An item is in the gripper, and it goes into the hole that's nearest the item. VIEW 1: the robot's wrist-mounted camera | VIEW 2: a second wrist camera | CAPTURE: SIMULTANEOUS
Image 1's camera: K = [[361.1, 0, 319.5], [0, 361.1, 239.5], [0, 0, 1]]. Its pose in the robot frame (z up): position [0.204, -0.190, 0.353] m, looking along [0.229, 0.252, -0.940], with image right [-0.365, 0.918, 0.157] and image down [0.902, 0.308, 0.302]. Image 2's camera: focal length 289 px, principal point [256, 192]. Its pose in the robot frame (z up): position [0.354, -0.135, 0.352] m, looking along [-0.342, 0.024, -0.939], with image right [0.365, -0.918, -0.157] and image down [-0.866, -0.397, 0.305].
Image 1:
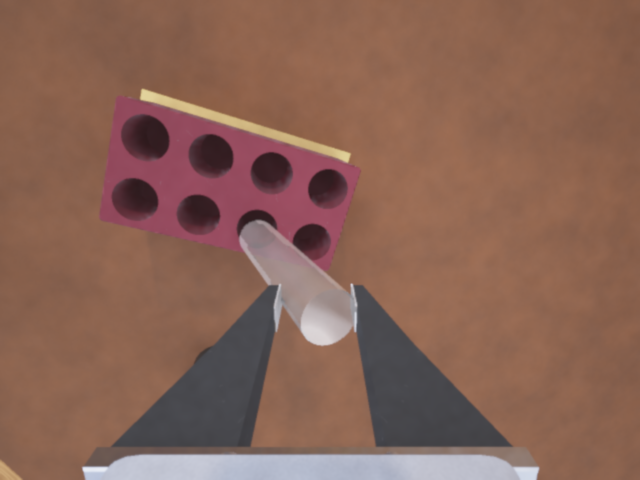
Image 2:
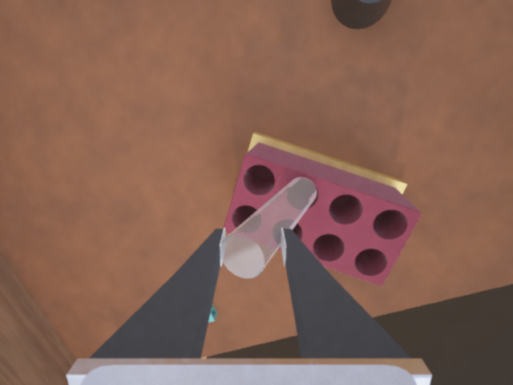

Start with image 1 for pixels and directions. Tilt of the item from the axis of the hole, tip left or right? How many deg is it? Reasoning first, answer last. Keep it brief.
Tip at [257, 237]
50 mm back along its center line: [277, 259]
If it were straight, that would be at [256, 262]
The difference has a component of 20.7 px right
At about 1.66 px/mm, that's 20.7 / 1.66 = 12.5 mm
Its back end leans asin(12.5 / 50) = 14° that way, so its tip points left
Final answer: 14° left
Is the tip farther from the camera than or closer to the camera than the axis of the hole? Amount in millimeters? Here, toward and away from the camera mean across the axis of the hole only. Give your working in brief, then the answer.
Image 1: tip at [257, 237], hole at [257, 229]
Image 2: tip at [302, 190], hole at [302, 194]
Let g be the gap along the axis, d the offset away from image 1's camera, and s the offset to the right in image 1
s ≈ 0.1 mm
In image 1 it looks 6.2 mm out along the axis: 0.27 g + 0.96 d = 6.2
In image 2 it looks -3.7 mm out along the axis: 0.31 g - 0.95 d - 0.09 s = -3.7
Solving: g = 4.2 mm, d = 5.3 mm
Final answer: 5.3 mm farther
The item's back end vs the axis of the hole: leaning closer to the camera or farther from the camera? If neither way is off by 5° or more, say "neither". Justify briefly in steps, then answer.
Tip at [257, 237]
50 mm back along its center line: [277, 259]
If it were straight, that would be at [256, 262]
The difference has a component of 1.6 px closer to the camera
At about 1.54 px/mm, that's 1.6 / 1.54 = 1.0 mm
Its back end leans asin(1.0 / 50) = 1° that way, so its tip points farther from the camera
Final answer: neither
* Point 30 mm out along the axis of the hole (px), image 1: [257, 241]
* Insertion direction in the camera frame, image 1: [-0.16, -0.30, 0.94]
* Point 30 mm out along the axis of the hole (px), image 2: [301, 206]
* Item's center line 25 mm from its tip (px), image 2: [294, 199]
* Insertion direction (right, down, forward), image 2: [0.16, -0.30, 0.94]
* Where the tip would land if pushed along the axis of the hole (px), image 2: [302, 189]
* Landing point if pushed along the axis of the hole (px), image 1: [257, 236]
